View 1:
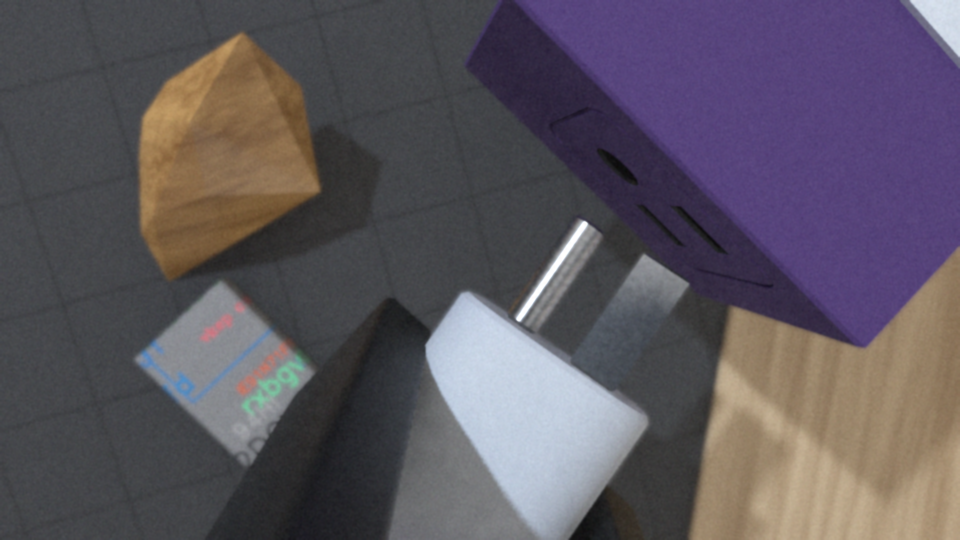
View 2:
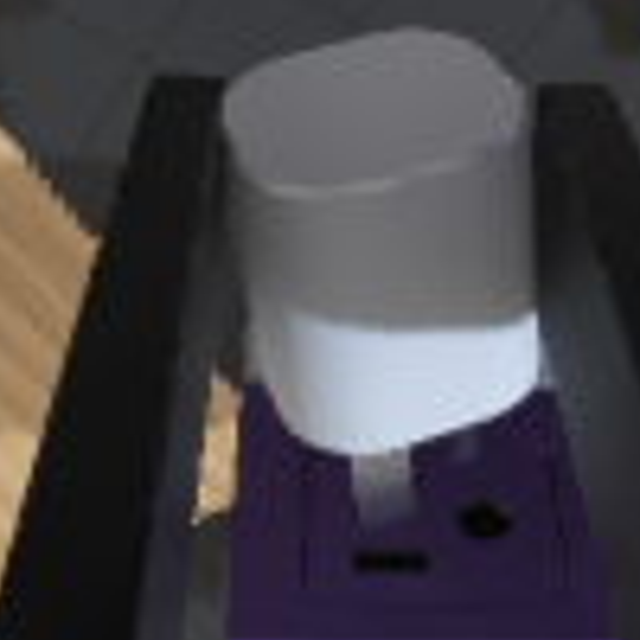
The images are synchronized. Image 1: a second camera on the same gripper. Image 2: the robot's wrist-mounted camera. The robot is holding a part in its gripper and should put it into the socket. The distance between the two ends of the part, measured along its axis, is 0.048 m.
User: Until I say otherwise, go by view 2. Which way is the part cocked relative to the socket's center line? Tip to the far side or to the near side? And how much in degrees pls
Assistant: Far side, 1 degree
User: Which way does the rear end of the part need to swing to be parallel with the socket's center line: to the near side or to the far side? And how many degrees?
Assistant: Far side, 1 degree
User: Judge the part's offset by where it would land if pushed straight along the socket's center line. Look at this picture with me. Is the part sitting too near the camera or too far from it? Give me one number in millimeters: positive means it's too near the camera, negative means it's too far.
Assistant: -2.1 mm
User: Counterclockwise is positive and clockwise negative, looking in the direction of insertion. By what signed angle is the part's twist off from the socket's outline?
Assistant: +19°
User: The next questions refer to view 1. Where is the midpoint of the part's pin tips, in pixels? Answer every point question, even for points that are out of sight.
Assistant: [628, 248]
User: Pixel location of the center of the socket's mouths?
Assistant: [650, 199]
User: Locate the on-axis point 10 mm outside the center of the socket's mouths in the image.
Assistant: [596, 258]
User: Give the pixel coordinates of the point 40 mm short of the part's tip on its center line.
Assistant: [451, 504]
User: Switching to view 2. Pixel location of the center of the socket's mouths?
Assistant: [433, 519]
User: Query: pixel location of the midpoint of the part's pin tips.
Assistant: [409, 467]
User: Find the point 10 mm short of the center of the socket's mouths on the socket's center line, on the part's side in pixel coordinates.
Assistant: [439, 457]
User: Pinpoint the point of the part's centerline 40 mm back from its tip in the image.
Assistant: [376, 174]
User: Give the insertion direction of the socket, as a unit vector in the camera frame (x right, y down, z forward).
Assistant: [-0.05, 0.85, 0.53]
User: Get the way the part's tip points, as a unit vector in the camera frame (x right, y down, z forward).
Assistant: [0.09, 0.84, 0.53]
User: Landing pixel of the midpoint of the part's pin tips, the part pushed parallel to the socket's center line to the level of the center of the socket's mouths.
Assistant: [406, 503]
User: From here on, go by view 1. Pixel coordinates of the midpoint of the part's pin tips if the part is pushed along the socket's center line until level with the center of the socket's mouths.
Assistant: [659, 215]
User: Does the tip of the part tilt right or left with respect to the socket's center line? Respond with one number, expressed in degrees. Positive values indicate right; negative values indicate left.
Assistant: -8
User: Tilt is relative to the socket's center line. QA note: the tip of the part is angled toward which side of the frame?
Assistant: Left
